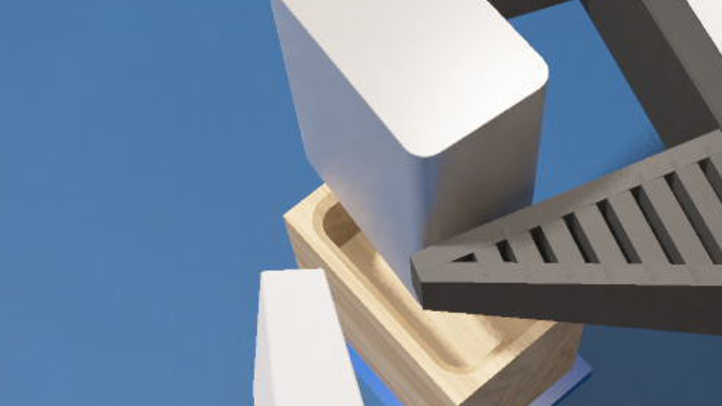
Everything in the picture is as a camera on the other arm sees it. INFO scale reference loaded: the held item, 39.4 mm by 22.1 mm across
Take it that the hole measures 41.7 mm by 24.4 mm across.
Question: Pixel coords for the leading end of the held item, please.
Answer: (413, 196)

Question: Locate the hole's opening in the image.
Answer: (432, 252)

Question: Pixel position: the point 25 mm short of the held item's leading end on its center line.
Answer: (408, 125)

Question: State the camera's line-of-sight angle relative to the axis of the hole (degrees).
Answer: 23.7°

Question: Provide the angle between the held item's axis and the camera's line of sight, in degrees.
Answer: 26.4°

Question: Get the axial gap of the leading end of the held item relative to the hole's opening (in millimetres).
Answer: 21 mm

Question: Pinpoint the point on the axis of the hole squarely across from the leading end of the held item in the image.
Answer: (429, 205)

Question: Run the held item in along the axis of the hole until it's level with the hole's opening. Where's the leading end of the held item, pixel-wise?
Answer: (416, 244)

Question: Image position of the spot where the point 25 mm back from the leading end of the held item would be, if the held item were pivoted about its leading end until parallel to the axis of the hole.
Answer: (408, 125)

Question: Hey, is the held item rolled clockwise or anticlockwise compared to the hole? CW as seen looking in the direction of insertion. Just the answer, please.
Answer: Clockwise

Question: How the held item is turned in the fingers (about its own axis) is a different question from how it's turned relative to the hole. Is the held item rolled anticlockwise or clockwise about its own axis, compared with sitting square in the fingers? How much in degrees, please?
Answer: Anticlockwise, 14.0°

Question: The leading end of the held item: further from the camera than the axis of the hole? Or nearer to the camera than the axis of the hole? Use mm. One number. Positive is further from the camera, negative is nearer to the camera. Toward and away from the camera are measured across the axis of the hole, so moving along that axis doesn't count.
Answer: 2

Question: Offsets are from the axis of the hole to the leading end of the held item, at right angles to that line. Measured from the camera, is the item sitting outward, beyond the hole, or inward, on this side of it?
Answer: Outward

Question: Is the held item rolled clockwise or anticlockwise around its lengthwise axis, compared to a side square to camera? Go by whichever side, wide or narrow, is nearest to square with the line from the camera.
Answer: Anticlockwise

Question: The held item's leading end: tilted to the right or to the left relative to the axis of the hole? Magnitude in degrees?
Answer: 0.0°
